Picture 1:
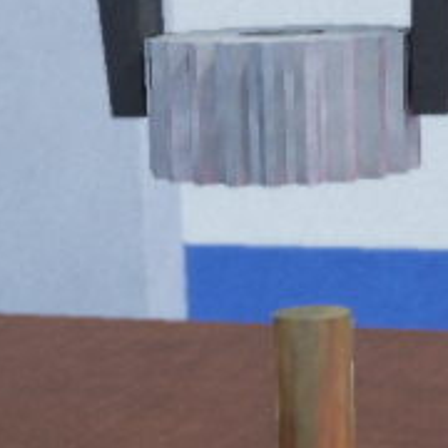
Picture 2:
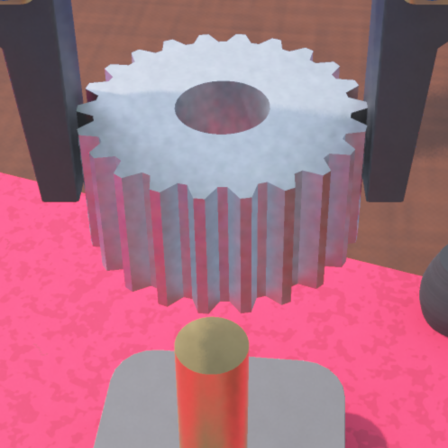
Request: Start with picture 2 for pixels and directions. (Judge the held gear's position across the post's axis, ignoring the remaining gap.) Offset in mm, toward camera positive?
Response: -5.3 mm
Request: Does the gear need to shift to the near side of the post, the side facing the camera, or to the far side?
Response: near
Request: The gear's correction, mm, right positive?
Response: -2.2 mm
